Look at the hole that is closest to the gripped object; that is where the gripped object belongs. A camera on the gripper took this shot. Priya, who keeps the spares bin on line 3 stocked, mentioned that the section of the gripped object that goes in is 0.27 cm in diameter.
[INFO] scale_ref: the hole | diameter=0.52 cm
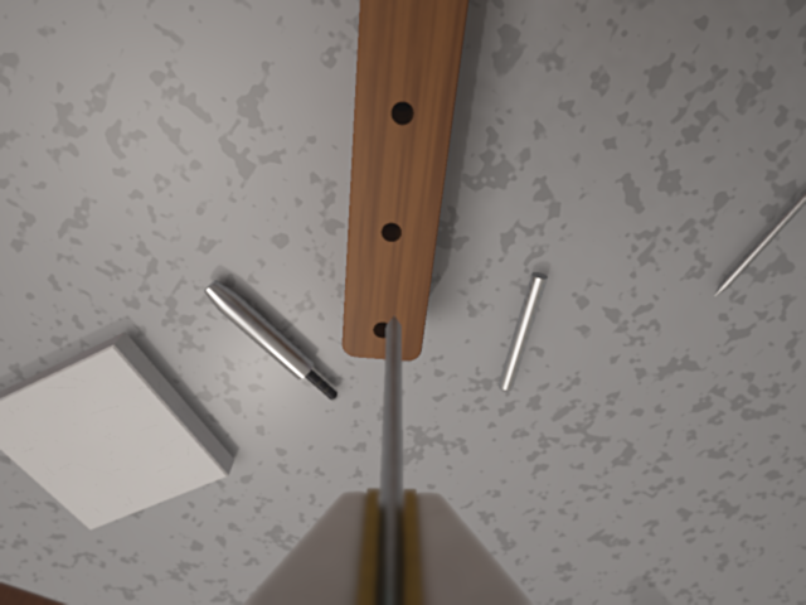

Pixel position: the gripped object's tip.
x=394, y=316

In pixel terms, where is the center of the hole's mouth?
x=391, y=232

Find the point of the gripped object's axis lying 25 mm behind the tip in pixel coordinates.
x=392, y=406

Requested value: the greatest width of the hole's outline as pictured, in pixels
21

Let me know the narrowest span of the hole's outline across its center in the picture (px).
19

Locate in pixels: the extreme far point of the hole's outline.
x=391, y=242

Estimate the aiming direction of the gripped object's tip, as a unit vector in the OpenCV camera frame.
[-0.01, -0.47, 0.88]

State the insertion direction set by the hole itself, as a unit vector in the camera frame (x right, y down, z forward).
[-0.01, -0.47, 0.88]

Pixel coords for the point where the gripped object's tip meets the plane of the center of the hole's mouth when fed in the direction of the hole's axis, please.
x=395, y=232
